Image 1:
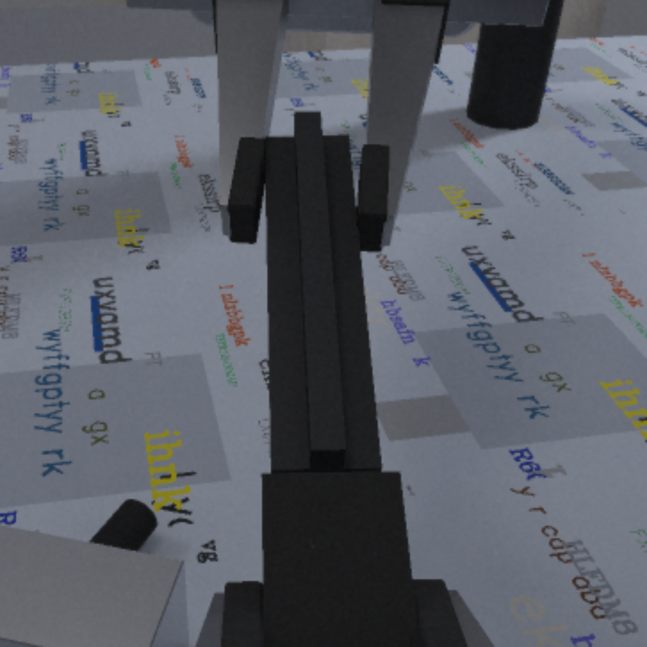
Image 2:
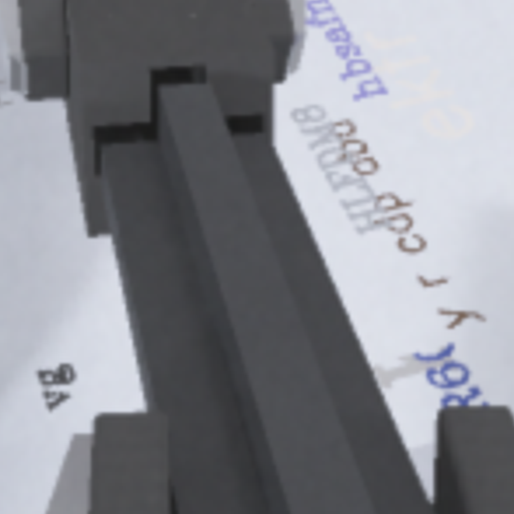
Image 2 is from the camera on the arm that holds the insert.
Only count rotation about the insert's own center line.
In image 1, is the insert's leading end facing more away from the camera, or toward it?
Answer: Toward
